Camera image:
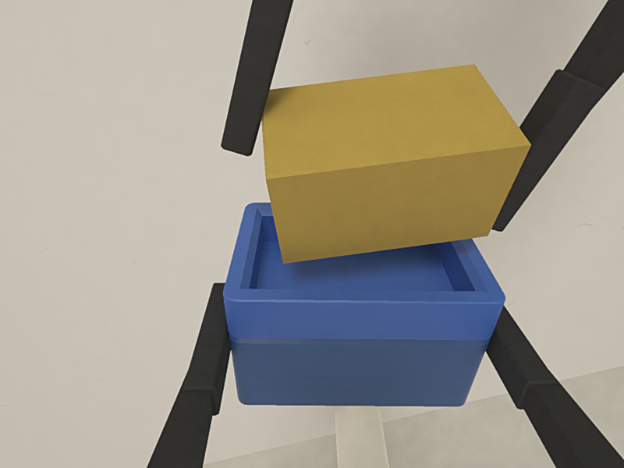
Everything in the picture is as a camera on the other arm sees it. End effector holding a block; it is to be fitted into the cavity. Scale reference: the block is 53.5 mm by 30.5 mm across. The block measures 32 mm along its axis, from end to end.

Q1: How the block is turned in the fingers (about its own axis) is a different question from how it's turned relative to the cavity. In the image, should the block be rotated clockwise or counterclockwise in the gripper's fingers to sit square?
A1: clockwise

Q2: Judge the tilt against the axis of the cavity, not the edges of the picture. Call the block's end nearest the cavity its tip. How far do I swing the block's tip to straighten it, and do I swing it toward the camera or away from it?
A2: 19°, toward the camera

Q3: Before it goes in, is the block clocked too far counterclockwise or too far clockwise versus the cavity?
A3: counterclockwise

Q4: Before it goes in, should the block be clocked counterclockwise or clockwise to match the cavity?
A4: clockwise

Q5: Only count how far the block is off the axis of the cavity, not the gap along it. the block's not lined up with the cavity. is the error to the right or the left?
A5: to the right

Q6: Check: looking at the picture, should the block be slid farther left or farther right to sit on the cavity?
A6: Farther left

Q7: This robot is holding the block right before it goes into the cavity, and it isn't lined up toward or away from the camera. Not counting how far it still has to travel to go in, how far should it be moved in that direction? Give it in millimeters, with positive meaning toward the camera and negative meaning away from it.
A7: +3 mm
